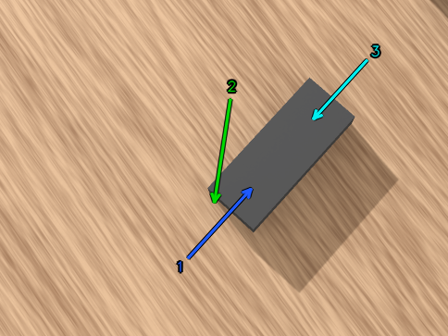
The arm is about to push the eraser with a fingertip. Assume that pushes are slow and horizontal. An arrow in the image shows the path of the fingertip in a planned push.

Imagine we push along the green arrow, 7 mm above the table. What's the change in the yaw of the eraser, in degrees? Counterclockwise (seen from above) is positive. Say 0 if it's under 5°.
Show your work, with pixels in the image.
The push goes from (230, 99) to (214, 201).
In the image, it goes mostly down.
The center of mass is at (281, 155).
The push's line passes left of the center of mass.
Pushing down, left of the center of mass, turns it counterclockwise.
Answer: 17
